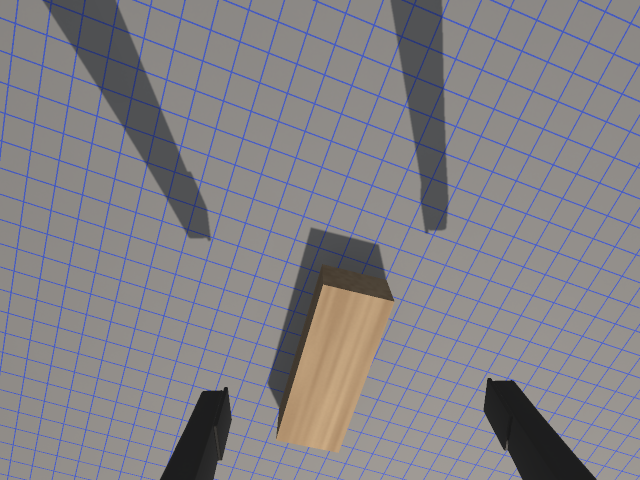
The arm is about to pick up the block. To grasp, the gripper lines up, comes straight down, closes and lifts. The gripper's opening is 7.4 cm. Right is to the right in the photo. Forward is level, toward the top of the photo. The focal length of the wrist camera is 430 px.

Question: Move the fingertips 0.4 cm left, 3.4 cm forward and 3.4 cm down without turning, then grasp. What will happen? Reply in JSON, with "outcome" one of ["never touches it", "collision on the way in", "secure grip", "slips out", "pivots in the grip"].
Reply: {"outcome": "never touches it"}

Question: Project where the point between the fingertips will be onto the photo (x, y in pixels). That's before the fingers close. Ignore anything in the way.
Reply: (339, 245)

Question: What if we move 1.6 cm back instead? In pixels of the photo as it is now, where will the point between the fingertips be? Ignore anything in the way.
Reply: (356, 440)

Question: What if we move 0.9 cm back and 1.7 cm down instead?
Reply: (351, 385)

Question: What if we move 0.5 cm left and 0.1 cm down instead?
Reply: (338, 395)

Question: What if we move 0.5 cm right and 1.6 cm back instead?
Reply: (374, 442)

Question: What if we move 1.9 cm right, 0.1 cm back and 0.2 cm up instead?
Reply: (423, 405)

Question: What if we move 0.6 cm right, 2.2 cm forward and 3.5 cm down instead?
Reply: (366, 277)

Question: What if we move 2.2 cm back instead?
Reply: (355, 456)
